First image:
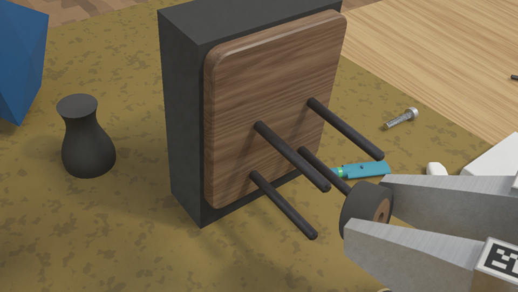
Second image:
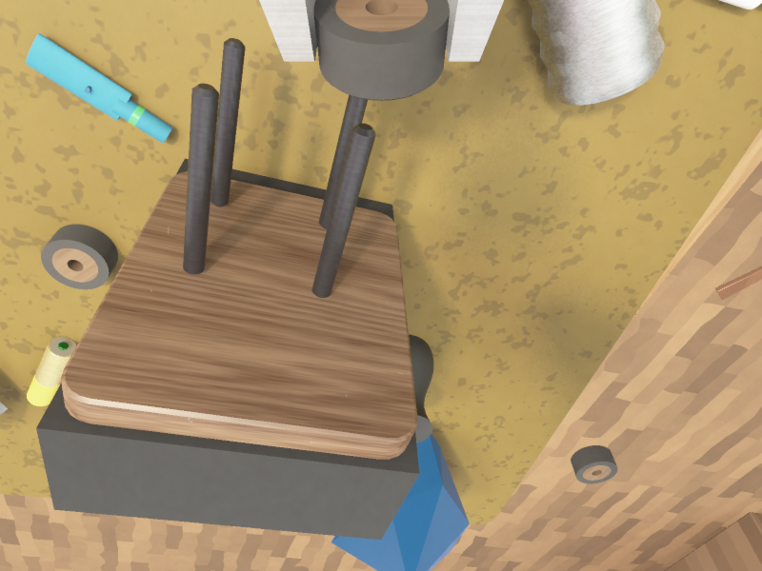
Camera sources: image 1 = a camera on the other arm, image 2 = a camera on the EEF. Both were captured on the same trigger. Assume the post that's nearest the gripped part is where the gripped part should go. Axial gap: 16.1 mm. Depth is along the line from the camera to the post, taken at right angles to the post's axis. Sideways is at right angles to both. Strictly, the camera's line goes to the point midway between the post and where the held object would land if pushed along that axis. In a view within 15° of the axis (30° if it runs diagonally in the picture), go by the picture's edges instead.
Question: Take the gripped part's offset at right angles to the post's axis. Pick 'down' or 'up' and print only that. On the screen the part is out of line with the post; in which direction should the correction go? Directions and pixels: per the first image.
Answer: down
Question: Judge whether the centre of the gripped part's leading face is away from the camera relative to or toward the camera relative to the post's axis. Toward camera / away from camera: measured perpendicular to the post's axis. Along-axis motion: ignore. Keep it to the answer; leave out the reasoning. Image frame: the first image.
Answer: toward
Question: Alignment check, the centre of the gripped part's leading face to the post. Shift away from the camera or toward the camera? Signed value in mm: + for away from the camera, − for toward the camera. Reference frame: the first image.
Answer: 0.6
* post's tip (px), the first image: x=328, y=189
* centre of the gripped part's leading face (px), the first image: x=353, y=209
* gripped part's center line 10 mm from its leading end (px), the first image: x=372, y=216
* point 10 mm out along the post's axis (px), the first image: x=343, y=202
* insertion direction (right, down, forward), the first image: [-0.61, -0.58, 0.54]
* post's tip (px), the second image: x=365, y=126
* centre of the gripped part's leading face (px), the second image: x=381, y=64
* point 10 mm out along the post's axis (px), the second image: x=375, y=88
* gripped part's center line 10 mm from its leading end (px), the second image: x=381, y=23
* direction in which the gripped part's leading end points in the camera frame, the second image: [0.00, 0.58, 0.82]
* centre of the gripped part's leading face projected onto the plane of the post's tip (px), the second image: x=364, y=127
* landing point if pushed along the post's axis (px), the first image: x=329, y=188
